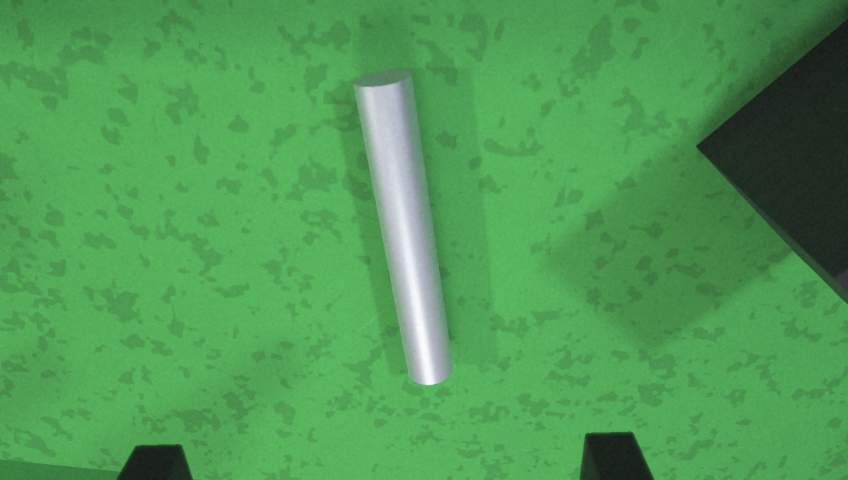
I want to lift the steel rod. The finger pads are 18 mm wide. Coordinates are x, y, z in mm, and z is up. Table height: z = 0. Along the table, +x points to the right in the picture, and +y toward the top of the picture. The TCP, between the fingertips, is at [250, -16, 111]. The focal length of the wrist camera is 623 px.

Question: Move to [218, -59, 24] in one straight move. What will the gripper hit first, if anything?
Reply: Nothing
